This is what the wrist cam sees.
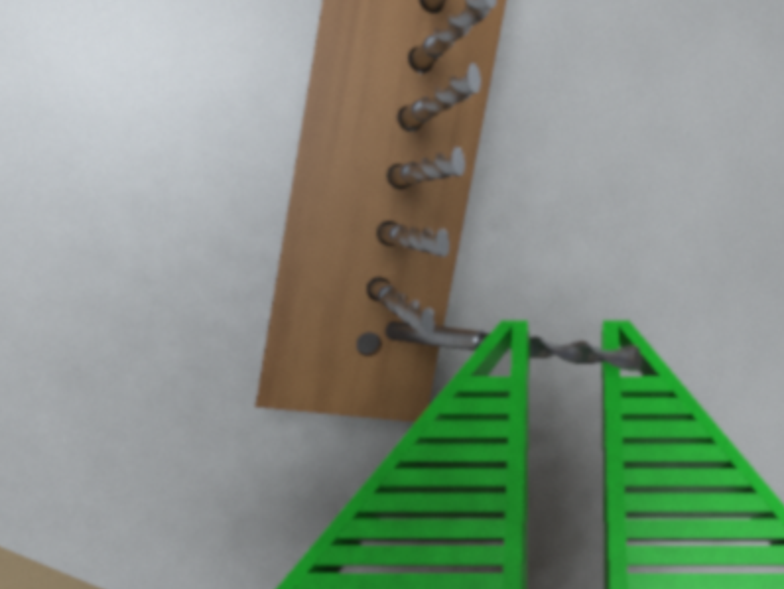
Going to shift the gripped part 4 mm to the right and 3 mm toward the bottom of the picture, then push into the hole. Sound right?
No. That move goes the wrong way. Swing the gripped part's tail end 27° to the left and 2° toward the bottom of the picture, pivoting on its leading end. Shift the gripped part 4 mm to the left and 3 mm toward the bottom of the picture. Then slide it straight in.
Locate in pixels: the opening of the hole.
(369, 344)
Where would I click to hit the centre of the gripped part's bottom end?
(392, 330)
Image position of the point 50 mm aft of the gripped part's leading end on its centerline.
(611, 355)
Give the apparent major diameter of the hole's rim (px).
26 px
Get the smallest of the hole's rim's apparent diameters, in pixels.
24 px
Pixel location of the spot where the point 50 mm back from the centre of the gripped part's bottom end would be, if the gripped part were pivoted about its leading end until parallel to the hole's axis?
(465, 398)
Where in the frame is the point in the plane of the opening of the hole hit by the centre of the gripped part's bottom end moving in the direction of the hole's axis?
(390, 328)
